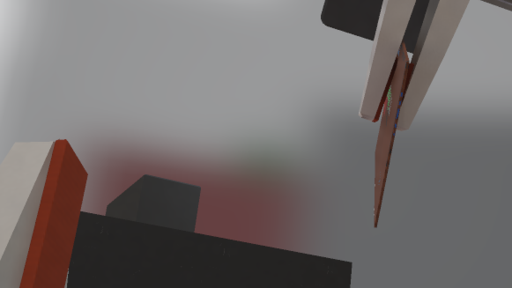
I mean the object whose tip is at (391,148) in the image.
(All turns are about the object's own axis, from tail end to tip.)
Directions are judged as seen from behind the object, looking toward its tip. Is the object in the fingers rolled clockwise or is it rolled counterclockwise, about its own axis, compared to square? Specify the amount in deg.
clockwise, 9°
